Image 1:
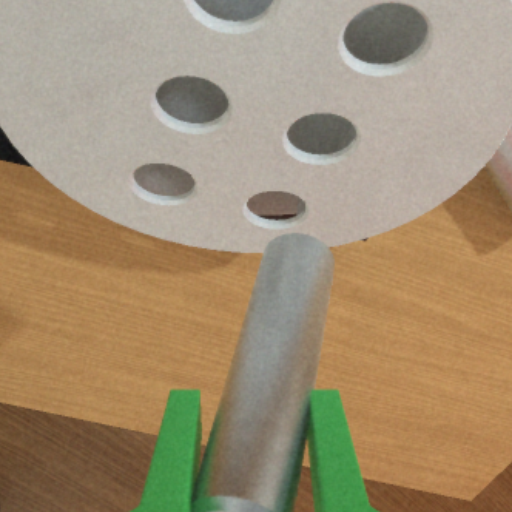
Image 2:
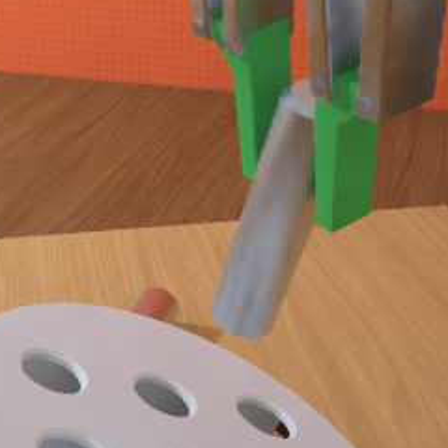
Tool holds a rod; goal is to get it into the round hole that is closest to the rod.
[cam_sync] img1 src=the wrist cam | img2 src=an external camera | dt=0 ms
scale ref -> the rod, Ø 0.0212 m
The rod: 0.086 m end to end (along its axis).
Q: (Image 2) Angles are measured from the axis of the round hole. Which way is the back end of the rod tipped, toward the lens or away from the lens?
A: Toward the lens

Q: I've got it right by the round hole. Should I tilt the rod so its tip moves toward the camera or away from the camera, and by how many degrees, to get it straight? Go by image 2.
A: Tip toward the camera, 20°

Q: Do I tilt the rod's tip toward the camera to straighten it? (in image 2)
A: Yes.

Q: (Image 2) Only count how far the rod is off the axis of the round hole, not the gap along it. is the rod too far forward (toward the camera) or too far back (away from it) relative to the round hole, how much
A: too far back, 5 mm

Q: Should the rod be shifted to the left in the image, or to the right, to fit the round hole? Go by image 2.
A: It should be shifted to the left.

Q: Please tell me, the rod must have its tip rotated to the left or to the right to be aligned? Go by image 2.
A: To the left.

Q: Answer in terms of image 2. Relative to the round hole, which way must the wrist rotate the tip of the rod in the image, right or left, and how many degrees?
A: Left, 5 degrees

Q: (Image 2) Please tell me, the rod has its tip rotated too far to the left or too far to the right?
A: Too far to the right.
